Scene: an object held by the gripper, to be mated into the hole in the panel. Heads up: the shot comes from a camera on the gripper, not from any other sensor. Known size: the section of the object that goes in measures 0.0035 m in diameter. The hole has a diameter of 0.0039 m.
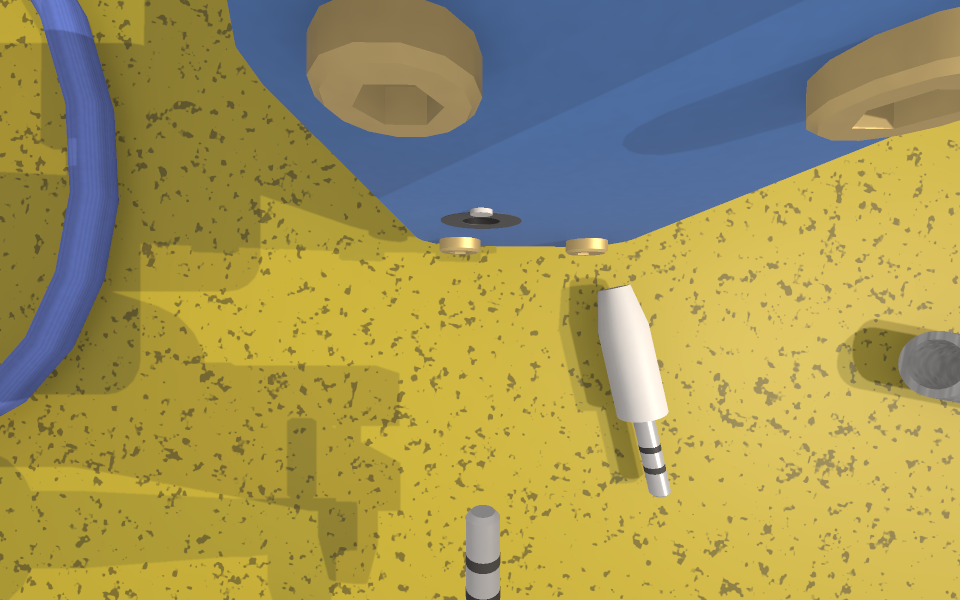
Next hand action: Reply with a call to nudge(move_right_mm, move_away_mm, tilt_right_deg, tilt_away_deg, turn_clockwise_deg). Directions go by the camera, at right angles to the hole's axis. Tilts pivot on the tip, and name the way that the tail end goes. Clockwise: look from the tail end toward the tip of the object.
nudge(-0.4, -0.2, 0, 0, 0)

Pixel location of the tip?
[483, 511]

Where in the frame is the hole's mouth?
[481, 221]

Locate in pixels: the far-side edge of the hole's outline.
[481, 224]

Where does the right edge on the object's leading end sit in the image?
[494, 511]

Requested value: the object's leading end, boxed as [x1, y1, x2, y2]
[471, 504, 494, 517]

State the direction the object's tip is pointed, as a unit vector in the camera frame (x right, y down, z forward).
[0.00, -1.00, 0.00]

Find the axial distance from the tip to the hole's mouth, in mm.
29.6 mm

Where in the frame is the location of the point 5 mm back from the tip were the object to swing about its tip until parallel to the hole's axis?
[482, 560]

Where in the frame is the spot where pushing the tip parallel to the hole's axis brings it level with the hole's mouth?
[485, 221]
